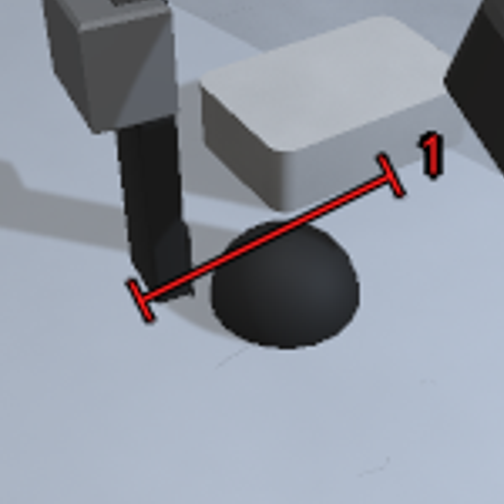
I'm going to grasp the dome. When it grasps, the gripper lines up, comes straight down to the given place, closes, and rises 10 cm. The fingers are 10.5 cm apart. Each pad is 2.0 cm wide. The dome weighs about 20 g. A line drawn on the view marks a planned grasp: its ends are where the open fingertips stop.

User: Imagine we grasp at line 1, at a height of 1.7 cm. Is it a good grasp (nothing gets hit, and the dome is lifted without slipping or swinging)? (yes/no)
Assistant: no
